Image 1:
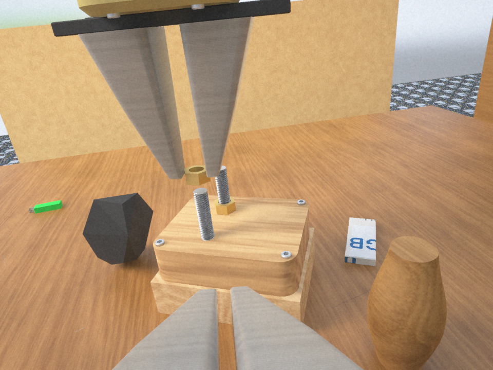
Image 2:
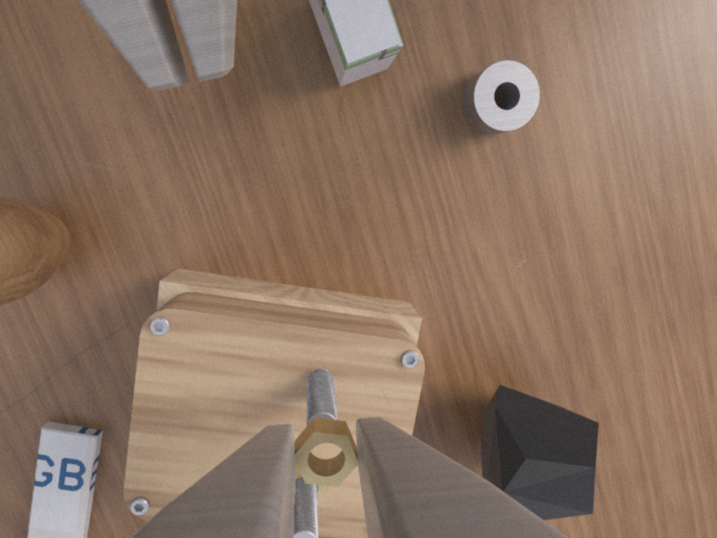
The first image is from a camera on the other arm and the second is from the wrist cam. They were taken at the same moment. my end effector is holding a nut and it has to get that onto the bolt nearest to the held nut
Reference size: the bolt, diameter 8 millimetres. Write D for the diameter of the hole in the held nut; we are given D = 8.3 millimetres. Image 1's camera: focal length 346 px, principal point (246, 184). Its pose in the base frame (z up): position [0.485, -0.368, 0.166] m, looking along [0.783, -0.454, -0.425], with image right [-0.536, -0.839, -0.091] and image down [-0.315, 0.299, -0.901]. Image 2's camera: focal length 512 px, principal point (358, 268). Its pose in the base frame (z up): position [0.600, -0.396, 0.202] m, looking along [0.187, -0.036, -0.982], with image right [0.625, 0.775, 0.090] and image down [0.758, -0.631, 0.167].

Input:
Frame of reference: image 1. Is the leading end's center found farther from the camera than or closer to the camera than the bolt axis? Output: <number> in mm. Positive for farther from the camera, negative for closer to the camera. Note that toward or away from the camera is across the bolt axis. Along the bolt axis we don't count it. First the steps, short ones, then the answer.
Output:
Image 1: leading end at (198, 180), bolt at (200, 190)
Image 2: leading end at (326, 443), bolt at (322, 427)
Let g be the gap along the axis, d the offset away from image 1's camera, and s the offset to the right in image 1
s ≈ -0.3 mm
In image 1 it looks 5.4 mm out along the axis: 0.91 g + 0.42 d = 5.4
In image 2 it looks 3.6 mm out along the axis: 0.45 g + 0.86 d + 0.24 s = 3.6
Solving: g = 5.2 mm, d = 1.5 mm
So: 1.5
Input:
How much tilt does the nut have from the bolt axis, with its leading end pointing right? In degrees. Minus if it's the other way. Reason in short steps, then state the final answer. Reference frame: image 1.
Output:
Leading end at (198, 180)
10 mm back along its center line: (195, 163)
If it were straight, that would be at (195, 164)
The difference has a component of 0.5 px right
At about 1.88 px/mm, that's 0.5 / 1.88 = 0.3 mm
Its rear end leans asin(0.3 / 10) = 2° that way, so its leading end points left
So: -2
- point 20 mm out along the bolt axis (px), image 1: (194, 156)
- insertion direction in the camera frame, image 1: [0.09, 0.90, 0.42]
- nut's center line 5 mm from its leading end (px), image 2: (326, 455)
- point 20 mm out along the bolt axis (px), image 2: (324, 473)
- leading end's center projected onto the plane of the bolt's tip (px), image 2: (325, 432)
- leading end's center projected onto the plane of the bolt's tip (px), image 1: (199, 189)
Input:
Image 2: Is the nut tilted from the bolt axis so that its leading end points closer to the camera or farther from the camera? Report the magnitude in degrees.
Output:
closer, 3 deg
